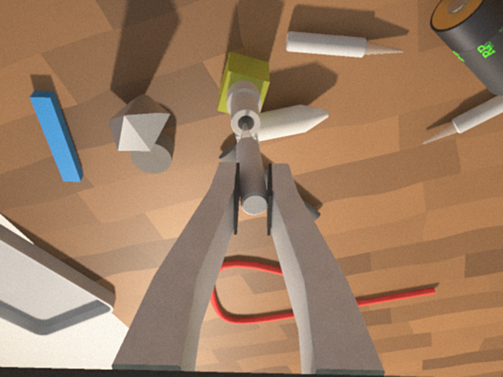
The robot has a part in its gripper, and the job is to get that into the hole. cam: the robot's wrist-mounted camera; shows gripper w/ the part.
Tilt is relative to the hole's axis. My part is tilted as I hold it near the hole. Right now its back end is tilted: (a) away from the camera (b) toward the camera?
a
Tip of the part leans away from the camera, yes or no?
No
